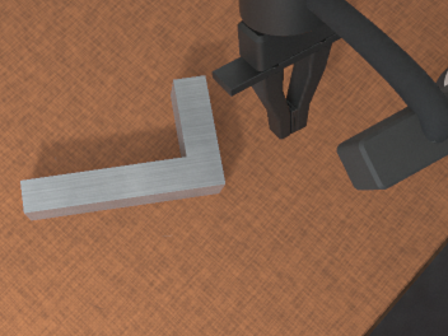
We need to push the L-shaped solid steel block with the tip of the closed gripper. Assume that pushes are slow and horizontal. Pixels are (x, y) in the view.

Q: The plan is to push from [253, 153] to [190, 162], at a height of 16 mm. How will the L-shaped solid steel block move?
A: It slides along with almost no turn.

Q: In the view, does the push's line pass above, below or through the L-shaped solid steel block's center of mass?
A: Through it

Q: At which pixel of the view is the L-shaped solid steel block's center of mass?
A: [144, 167]

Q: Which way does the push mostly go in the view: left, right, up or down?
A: left
